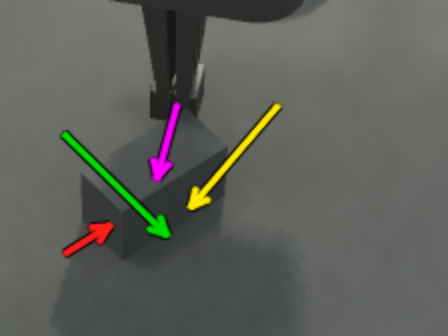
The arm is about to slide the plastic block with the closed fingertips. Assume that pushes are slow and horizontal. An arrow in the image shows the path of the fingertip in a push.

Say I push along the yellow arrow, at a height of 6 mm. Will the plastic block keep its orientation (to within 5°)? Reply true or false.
false
